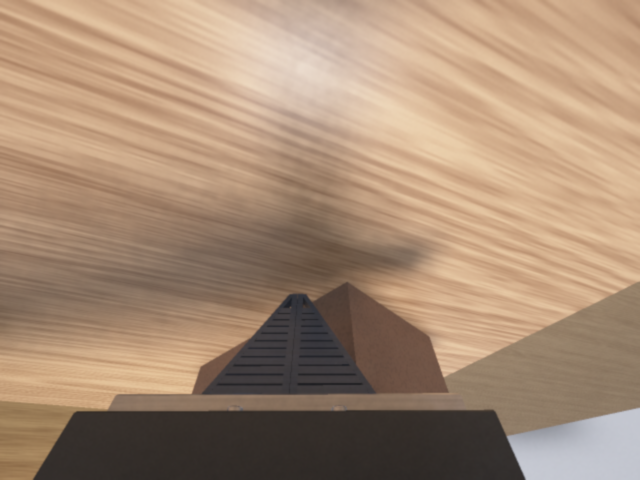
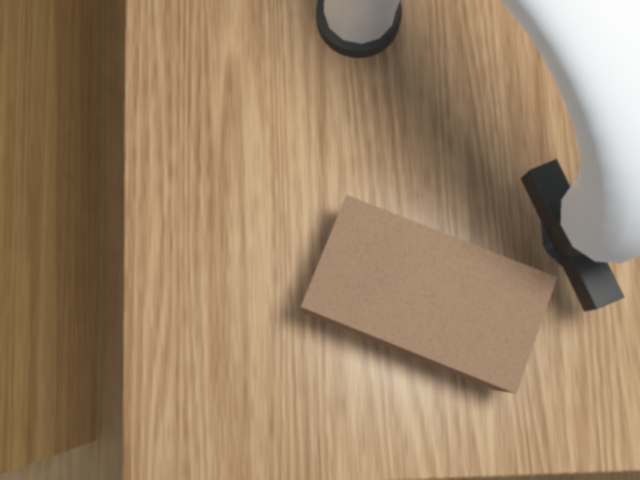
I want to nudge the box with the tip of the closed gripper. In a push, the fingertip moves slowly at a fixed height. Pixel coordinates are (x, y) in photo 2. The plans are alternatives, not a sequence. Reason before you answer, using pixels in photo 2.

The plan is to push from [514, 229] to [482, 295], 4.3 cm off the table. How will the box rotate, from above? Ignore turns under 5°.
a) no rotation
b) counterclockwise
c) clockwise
Center of mass: [422, 296]
Looking along the push, its line passes 4.9 cm left of the center of mass.
Pushing on the left turns it clockwise.
Answer: c

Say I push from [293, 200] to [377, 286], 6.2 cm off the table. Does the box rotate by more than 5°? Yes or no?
Center of mass: [422, 296]
Looking along the push, its line passes 2.7 cm right of the center of mass.
Pushing on the right turns it counterclockwise.
Answer: Yes
